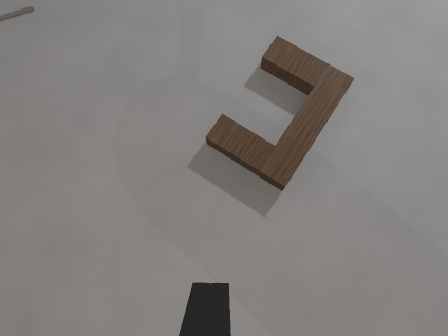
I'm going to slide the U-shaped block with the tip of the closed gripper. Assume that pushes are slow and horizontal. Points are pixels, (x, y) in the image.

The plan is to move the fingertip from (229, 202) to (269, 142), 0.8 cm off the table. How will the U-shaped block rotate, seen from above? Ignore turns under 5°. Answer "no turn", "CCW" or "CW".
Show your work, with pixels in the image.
In the image, it goes mostly up.
The center of mass is at (287, 116).
The push's line passes through the center of mass.
Pushing up, through the center of mass, slides it with almost no turn.
Answer: no turn
